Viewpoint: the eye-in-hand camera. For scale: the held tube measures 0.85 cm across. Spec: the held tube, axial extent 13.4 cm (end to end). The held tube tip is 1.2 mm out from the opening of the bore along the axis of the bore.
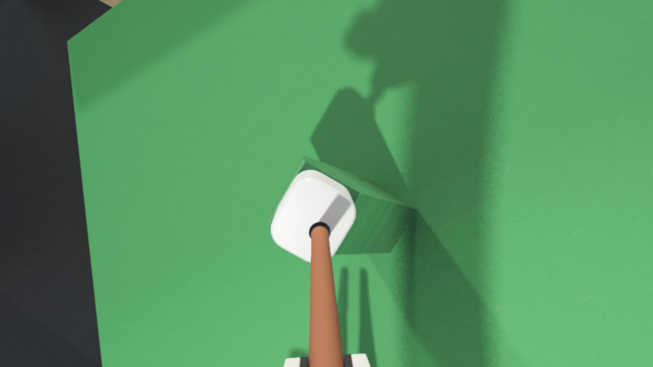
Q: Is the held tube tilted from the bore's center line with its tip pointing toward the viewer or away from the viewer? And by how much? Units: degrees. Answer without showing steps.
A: 0°
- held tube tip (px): [319, 234]
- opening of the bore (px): [319, 232]
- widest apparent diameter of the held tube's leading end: 17 px
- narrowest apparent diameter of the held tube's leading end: 17 px
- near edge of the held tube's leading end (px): [319, 226]
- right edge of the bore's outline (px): [330, 232]
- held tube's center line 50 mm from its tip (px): [321, 273]
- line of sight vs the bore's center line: 16°
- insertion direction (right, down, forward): [-0.04, -0.16, 0.99]
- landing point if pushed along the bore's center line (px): [319, 233]
